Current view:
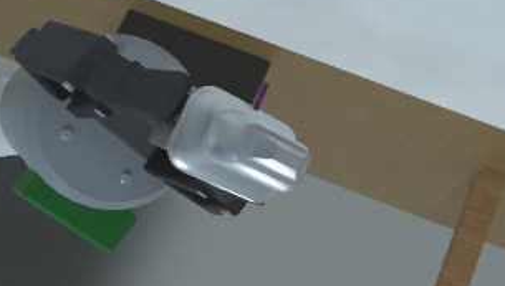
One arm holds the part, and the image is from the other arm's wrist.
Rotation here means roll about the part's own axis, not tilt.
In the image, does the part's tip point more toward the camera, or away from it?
toward
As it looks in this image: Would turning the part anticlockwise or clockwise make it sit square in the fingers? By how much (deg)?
clockwise, 15°
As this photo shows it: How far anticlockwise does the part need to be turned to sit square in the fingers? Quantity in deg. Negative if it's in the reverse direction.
-15
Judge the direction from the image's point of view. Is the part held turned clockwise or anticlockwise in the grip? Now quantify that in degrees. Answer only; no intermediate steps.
anticlockwise, 15°
